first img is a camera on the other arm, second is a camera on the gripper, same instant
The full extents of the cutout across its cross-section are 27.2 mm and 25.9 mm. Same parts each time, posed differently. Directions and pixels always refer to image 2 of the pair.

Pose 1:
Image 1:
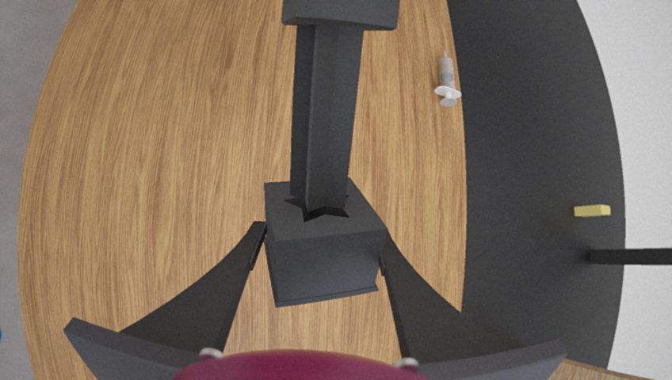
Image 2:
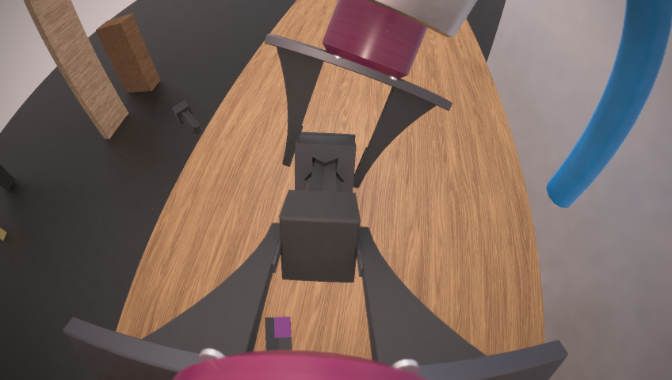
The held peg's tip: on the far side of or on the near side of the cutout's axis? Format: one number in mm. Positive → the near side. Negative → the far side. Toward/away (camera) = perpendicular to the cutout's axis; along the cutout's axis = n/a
0.0

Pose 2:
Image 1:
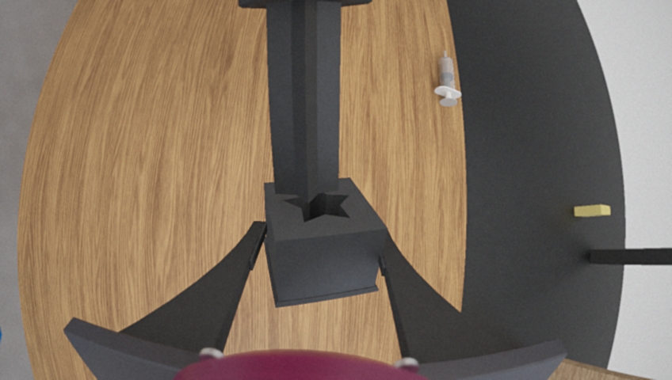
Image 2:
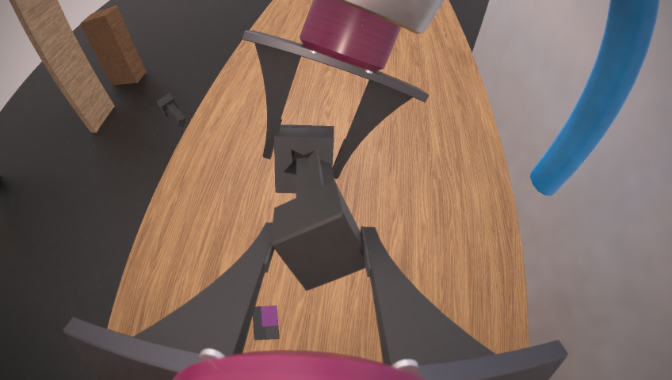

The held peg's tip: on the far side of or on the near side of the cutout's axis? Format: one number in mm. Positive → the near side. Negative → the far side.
4.2

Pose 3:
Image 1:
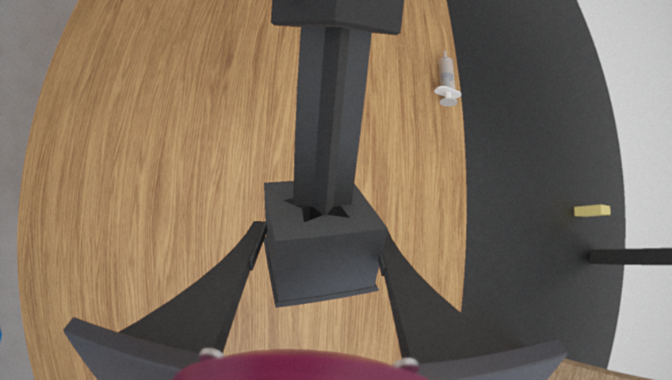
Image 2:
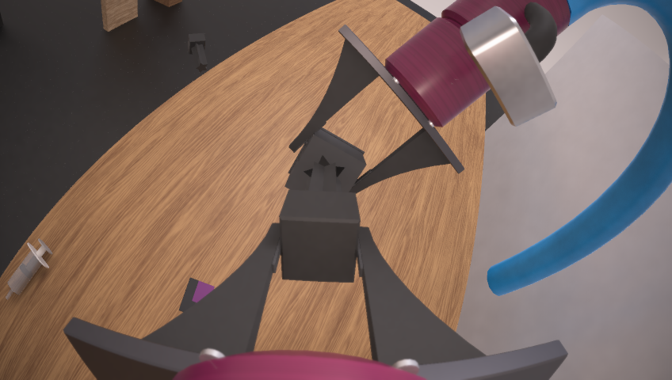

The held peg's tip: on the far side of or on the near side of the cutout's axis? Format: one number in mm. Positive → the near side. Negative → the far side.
0.7
